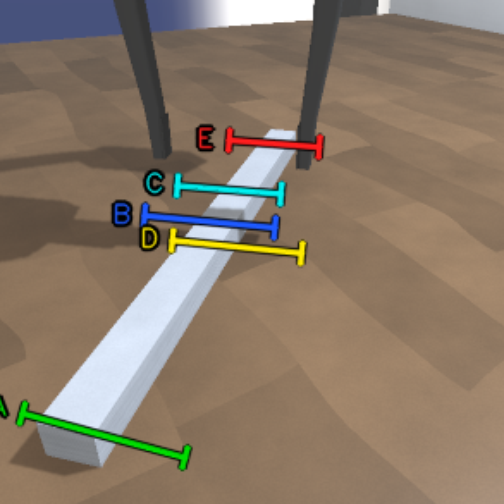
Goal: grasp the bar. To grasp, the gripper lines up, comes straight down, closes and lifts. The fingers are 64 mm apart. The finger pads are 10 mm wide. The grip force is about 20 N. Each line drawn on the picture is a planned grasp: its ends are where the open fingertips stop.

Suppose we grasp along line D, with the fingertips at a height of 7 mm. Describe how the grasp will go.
It's held firmly, and lifts cleanly.
